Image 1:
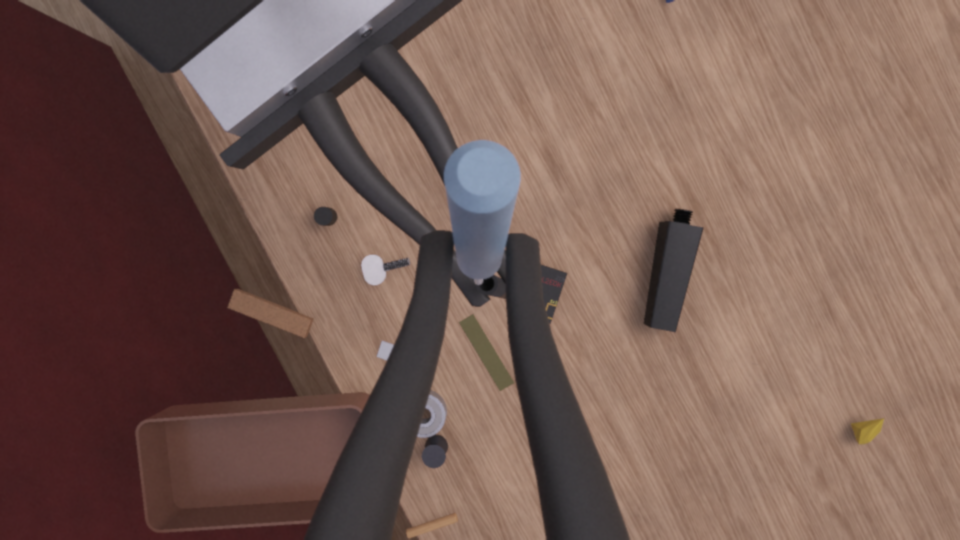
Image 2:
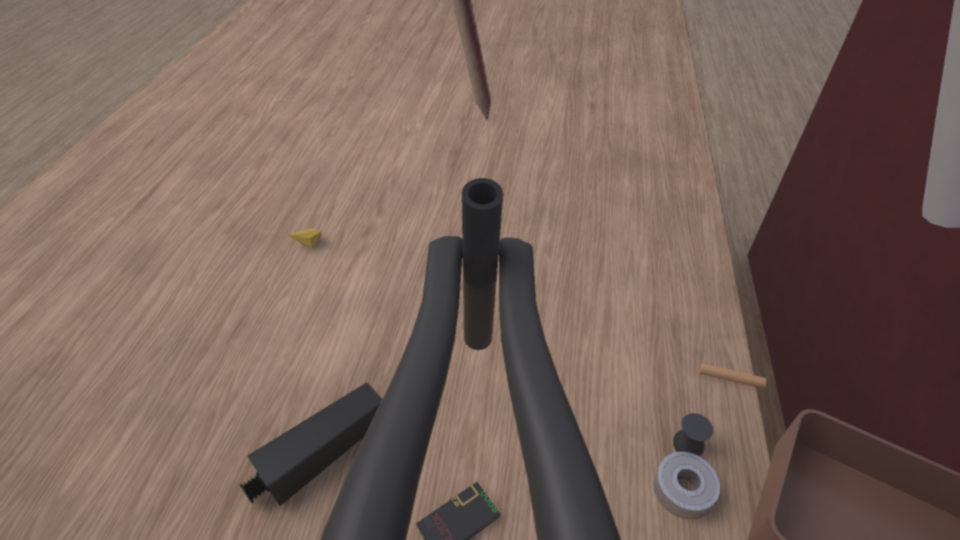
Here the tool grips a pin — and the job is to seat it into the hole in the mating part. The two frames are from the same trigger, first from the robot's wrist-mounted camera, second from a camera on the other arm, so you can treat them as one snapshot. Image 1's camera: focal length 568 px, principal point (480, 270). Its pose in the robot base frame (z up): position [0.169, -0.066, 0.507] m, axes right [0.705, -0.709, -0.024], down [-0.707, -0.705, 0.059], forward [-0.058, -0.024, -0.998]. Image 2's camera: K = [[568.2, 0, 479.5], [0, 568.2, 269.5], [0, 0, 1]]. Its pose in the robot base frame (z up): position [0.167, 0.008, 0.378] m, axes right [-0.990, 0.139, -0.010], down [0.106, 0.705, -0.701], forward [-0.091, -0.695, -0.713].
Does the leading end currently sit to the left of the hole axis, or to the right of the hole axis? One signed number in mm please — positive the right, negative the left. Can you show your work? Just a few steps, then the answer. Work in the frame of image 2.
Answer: Leading end at (487, 119), hole at (482, 193)
Gap along the axis ≈ 17.7 mm
Pushed straight in, it lands at (484, 191)
Its miss has a component of 2.2 px to the right
Scale that way ≈ 5.29 px/mm
Offset = 2.2 / 5.29 = 0.4 mm
So: 0.4

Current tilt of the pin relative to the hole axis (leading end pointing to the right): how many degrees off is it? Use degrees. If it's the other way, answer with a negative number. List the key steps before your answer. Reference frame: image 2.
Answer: Leading end at (487, 119)
10 mm back along its center line: (476, 67)
If it were straight, that would be at (489, 66)
The difference has a component of 13.1 px to the left
At about 6.72 px/mm, that's 13.1 / 6.72 = 1.9 mm
Its back end leans asin(1.9 / 10) = 11° that way, so its leading end points to the right
So: 11

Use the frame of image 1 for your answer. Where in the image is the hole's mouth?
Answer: (486, 283)

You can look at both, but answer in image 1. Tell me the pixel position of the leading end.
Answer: (478, 282)

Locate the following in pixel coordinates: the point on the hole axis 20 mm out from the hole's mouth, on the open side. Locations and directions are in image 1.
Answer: (477, 280)

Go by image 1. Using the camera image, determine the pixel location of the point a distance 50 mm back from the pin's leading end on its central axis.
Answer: (479, 248)

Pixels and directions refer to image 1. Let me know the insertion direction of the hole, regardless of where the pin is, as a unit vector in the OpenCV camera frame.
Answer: [0.16, 0.08, 0.98]

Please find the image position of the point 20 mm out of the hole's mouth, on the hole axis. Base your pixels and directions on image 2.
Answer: (485, 109)

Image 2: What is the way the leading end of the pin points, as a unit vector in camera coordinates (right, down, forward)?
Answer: [0.18, 0.56, 0.81]

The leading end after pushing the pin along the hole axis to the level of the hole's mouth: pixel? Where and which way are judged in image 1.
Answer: (486, 285)

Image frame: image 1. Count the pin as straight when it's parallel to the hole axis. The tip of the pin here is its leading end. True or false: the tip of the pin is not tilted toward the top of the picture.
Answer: True

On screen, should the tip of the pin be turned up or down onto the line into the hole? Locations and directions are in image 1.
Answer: up
